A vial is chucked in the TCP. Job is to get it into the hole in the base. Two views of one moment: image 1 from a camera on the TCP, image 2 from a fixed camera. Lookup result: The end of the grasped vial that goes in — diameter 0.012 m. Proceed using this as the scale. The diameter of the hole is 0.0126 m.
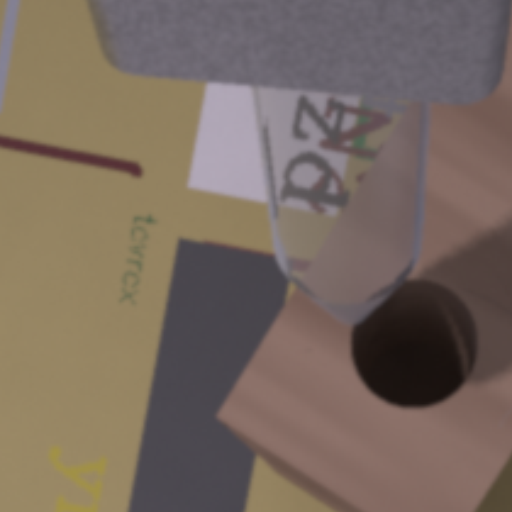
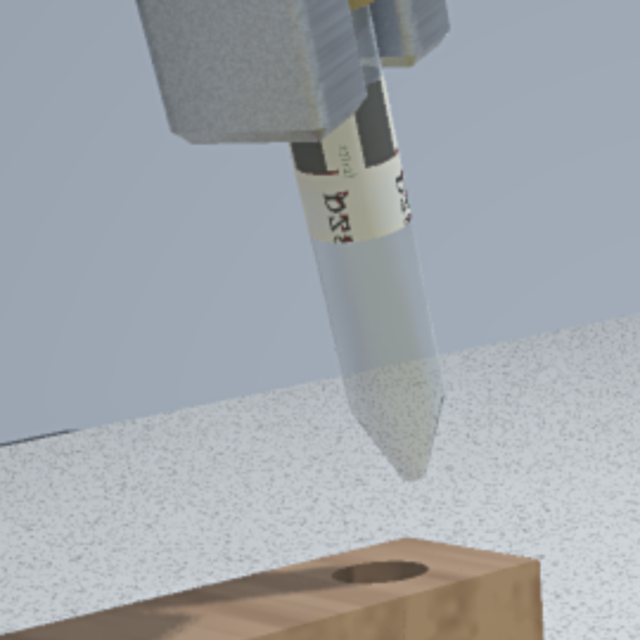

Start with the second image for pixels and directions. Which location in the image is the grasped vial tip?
[414, 476]
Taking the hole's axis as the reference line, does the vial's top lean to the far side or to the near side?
Near side
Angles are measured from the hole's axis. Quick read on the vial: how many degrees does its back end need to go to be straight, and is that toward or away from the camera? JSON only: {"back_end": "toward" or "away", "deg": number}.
{"back_end": "away", "deg": 17}
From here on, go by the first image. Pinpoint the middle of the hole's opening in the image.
[414, 344]
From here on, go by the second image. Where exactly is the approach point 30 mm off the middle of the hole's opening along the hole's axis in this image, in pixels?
[361, 342]
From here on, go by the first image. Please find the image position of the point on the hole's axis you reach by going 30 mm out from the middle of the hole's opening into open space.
[415, 261]
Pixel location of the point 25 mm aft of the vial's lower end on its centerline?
[343, 114]
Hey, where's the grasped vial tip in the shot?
[350, 309]
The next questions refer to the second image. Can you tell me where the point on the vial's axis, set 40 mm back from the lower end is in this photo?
[349, 174]
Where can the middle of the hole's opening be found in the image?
[380, 572]
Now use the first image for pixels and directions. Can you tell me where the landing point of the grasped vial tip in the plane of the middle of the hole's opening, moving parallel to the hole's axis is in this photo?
[356, 339]
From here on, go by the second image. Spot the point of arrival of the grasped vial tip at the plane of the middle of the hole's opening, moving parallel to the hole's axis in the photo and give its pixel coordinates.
[421, 572]
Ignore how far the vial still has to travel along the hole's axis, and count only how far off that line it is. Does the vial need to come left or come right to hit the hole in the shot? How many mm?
Left, 5 mm
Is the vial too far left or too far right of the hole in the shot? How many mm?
Right, 5 mm
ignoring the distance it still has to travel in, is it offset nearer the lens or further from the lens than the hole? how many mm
nearer the lens, 2 mm
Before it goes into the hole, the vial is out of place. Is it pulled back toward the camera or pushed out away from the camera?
Pulled back
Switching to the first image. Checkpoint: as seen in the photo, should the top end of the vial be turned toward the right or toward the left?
left
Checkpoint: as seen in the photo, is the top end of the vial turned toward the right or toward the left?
right
